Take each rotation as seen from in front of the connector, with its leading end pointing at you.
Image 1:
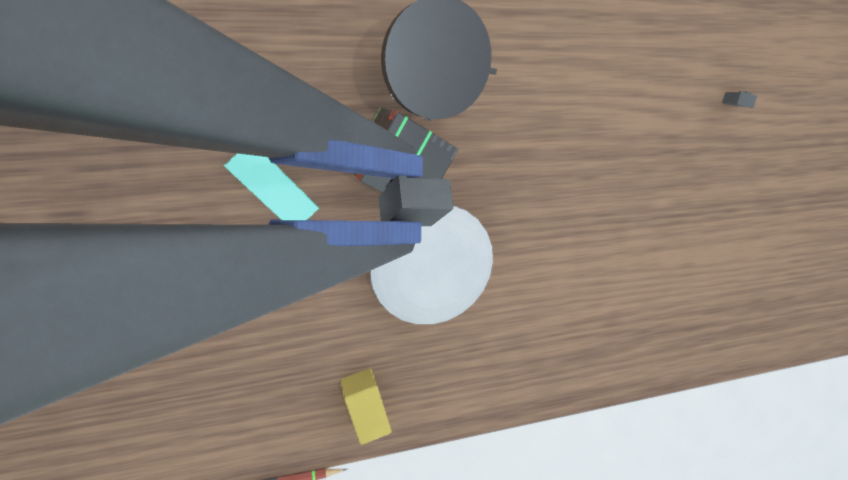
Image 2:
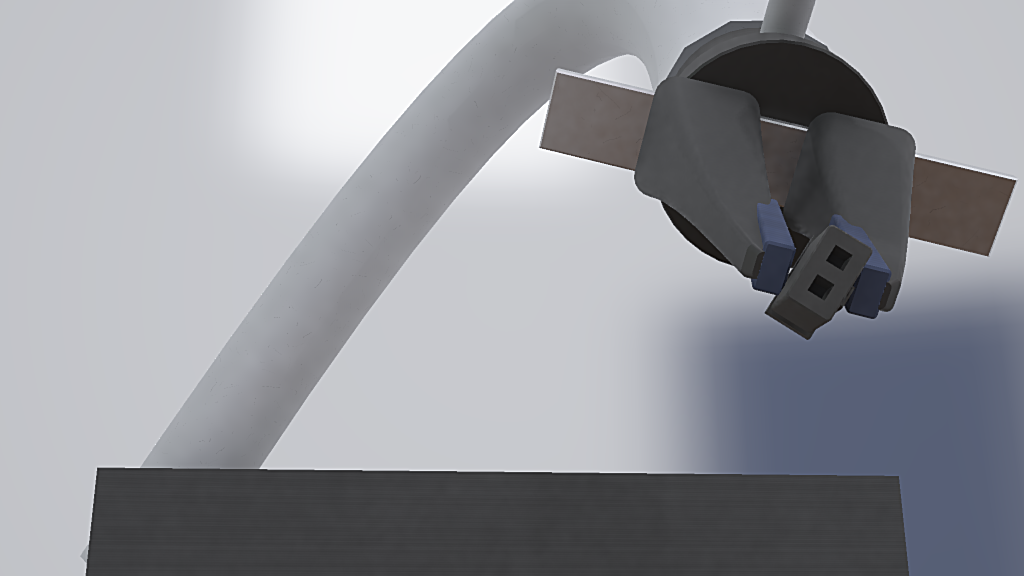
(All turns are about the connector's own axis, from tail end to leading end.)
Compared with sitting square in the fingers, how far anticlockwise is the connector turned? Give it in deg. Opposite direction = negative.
-19
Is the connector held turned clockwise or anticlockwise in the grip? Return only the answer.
clockwise
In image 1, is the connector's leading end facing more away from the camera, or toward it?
away
